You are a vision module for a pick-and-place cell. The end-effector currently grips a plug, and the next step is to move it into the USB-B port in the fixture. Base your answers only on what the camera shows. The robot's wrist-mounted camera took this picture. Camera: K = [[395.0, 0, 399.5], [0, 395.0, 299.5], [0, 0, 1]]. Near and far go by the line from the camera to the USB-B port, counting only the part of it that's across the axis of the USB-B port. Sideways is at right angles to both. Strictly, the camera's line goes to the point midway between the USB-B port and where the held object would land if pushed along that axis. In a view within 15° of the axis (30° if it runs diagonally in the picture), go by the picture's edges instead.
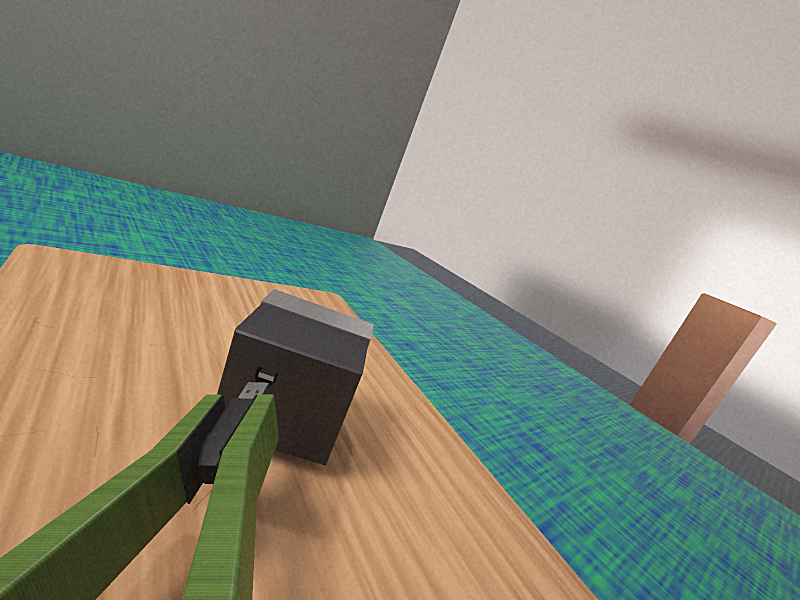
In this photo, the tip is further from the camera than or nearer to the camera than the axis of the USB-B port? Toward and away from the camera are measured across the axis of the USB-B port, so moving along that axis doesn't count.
nearer
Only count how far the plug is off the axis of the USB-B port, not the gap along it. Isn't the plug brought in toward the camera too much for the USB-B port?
Yes
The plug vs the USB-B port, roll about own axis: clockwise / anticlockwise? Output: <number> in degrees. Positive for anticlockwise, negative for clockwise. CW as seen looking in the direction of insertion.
21
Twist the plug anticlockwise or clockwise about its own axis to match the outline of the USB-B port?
clockwise
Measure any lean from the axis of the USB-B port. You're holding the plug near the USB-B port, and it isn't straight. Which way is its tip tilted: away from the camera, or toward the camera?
toward
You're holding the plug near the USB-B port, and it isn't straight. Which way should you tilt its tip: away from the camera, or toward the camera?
away
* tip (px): x=260, y=389
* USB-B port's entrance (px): x=265, y=377
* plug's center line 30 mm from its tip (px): x=224, y=450
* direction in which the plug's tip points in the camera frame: [0.06, -0.44, 0.90]
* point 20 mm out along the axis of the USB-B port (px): x=247, y=404
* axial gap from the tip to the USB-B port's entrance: 11.6 mm
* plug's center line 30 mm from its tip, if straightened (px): x=228, y=439
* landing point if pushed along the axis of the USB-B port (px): x=269, y=375
